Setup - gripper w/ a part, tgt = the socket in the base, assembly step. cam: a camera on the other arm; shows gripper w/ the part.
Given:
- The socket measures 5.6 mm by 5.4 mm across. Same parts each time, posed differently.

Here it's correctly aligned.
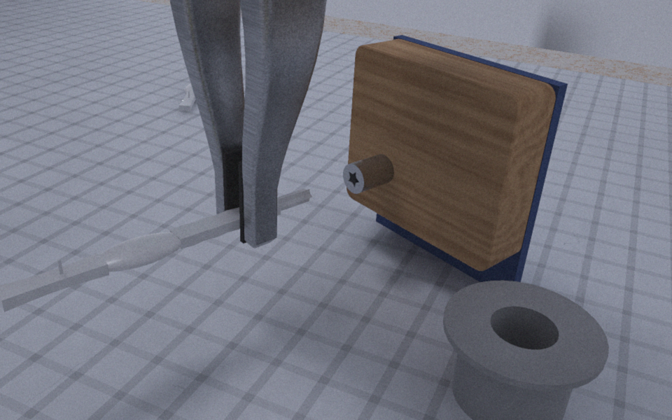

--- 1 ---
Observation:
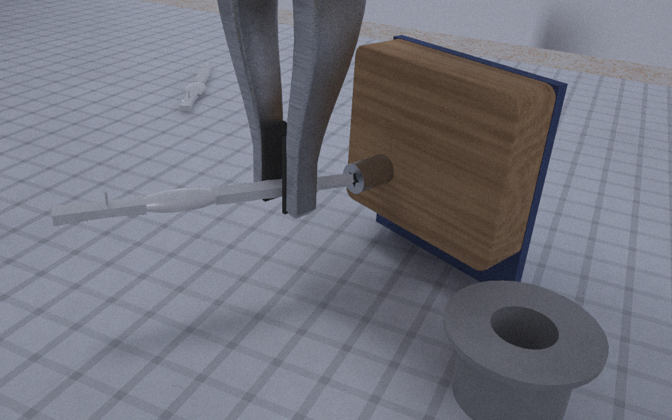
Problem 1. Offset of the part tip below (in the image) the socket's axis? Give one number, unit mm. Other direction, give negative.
0

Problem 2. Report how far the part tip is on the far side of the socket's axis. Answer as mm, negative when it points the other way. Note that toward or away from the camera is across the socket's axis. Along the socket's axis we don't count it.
-1

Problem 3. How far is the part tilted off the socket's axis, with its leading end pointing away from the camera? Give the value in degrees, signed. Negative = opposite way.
-14
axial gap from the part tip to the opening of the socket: 2 mm

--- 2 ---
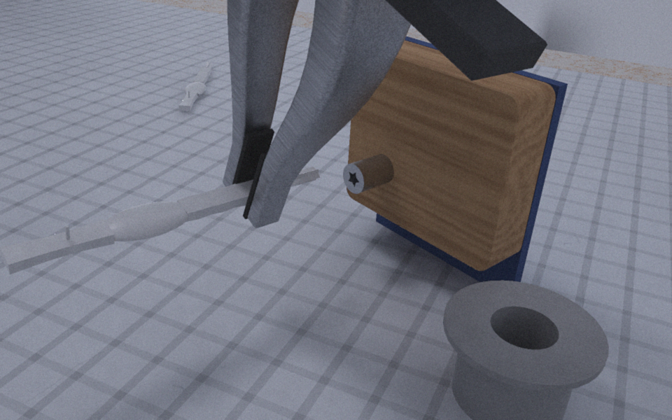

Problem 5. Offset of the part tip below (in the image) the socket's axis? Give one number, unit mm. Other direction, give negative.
-6

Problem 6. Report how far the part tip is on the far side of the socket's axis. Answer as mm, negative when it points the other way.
-3

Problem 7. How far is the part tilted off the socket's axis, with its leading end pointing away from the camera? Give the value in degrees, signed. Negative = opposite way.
-1
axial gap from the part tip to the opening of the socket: 16 mm

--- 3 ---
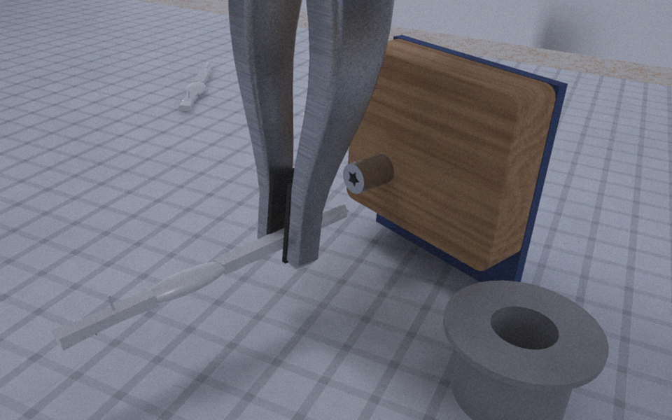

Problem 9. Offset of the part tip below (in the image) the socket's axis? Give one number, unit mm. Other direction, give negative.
+9

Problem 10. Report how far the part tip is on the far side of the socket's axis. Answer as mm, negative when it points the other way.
-4

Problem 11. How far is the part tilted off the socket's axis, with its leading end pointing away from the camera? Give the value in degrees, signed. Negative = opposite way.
-4
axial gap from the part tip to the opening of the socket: 11 mm

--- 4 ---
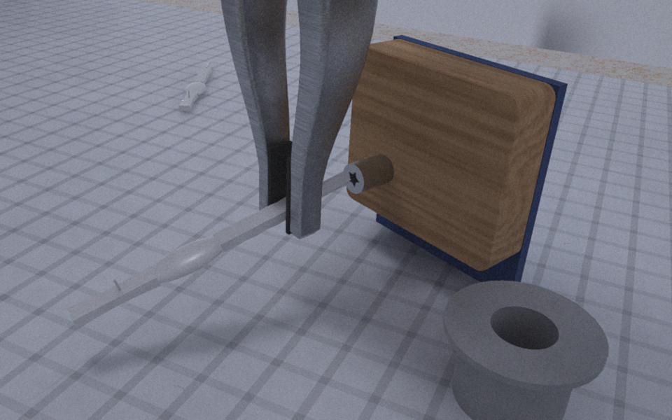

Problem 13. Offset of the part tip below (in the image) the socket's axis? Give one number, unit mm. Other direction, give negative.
-1

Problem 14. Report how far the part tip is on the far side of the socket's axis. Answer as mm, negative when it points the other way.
-6

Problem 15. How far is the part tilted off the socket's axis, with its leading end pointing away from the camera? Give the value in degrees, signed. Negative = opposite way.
-18
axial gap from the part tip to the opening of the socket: 7 mm

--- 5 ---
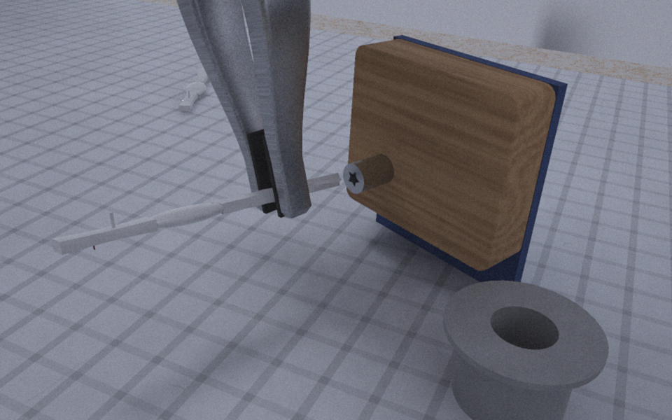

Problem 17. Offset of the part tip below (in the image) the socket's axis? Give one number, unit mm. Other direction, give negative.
-2

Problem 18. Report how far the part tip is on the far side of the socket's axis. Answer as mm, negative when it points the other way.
+3

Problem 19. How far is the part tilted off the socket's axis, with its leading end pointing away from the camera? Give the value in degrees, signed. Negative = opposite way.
+2
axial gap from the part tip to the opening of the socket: 4 mm

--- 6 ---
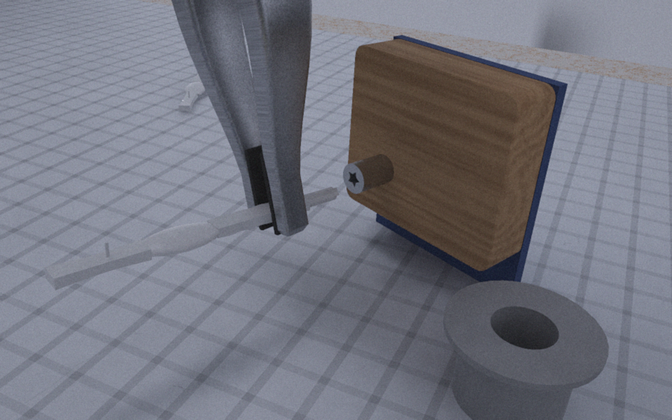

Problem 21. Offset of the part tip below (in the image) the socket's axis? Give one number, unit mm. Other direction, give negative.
+2

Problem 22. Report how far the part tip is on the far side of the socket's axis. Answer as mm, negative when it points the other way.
+2

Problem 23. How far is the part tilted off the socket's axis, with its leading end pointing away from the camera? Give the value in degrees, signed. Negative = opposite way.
+1
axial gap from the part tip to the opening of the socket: 8 mm

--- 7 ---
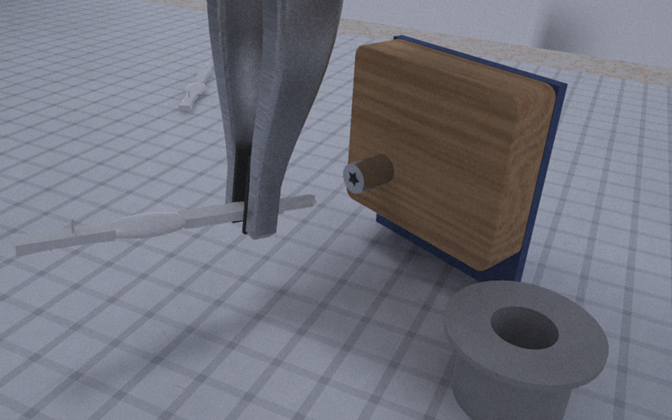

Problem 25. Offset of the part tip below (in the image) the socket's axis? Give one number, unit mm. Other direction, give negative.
+2

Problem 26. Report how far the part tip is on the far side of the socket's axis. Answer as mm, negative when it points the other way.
+10

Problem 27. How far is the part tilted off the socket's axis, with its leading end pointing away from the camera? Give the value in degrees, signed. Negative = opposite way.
-2
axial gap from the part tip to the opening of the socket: 12 mm
